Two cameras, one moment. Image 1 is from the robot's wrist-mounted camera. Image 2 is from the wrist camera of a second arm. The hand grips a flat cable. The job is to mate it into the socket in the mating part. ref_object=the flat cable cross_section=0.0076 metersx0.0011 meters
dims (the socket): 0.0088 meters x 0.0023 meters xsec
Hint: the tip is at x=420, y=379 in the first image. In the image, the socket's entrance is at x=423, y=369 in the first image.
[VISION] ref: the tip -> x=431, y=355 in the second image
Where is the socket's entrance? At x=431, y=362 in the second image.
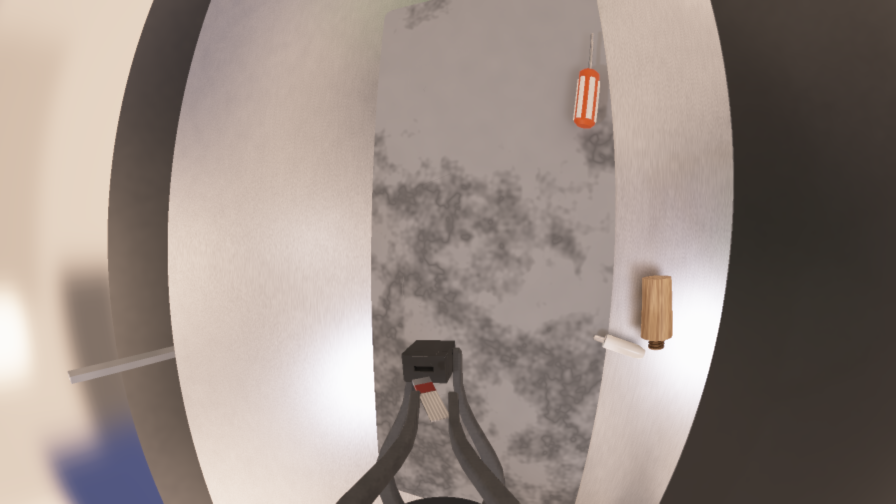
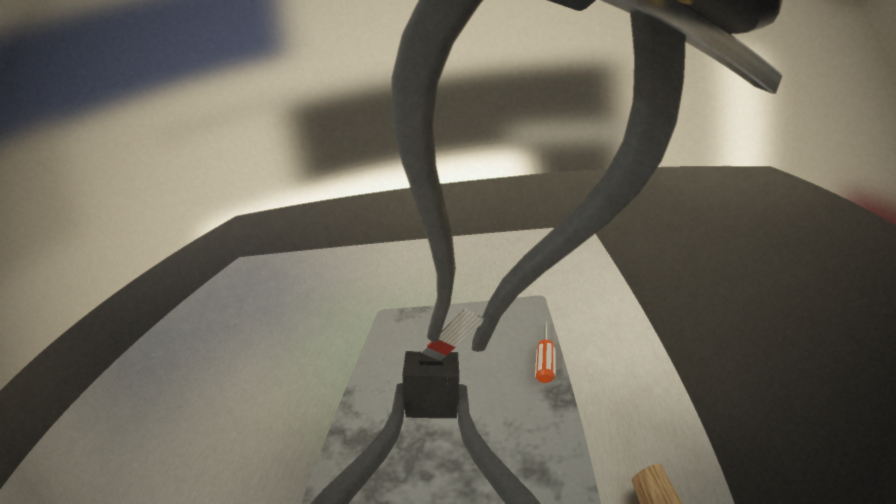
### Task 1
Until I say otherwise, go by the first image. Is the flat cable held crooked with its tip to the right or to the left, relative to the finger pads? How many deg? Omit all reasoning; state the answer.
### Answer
19 degrees left

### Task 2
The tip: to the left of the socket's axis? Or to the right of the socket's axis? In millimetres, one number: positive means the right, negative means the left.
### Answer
0.1

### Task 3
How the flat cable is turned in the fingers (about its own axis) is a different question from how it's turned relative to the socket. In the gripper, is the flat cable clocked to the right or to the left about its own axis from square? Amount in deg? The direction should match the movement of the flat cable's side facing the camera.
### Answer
2 degrees left

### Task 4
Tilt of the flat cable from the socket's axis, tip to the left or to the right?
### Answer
Left

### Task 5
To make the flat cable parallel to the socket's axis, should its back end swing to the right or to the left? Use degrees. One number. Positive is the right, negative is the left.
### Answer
-31

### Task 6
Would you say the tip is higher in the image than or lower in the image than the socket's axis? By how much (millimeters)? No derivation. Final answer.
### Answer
2.6 mm lower

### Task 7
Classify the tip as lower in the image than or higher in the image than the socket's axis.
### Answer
Lower

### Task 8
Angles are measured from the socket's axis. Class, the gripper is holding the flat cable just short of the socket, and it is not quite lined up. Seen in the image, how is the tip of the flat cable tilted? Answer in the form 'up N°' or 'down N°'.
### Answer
up 13°

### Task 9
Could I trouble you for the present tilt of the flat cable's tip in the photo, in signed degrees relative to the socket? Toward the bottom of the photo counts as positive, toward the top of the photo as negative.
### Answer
-13°

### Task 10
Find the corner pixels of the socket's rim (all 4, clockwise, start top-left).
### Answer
x=413, y=366, x=433, y=367, x=433, y=371, x=414, y=371

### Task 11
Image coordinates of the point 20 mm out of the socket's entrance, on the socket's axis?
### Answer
x=410, y=386

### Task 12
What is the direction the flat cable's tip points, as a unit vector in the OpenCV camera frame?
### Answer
[-0.34, -0.26, 0.90]

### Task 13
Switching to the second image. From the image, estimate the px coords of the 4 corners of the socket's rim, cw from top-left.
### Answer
x=419, y=360, x=443, y=360, x=443, y=365, x=418, y=364

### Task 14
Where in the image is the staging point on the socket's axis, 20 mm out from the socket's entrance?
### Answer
x=431, y=317

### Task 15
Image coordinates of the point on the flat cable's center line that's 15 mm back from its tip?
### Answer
x=454, y=334

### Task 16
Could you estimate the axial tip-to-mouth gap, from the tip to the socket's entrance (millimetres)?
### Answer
5.6

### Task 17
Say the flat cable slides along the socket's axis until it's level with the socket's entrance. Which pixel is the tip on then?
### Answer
x=431, y=367

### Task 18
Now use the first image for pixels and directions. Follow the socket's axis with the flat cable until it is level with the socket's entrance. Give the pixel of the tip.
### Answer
x=424, y=374
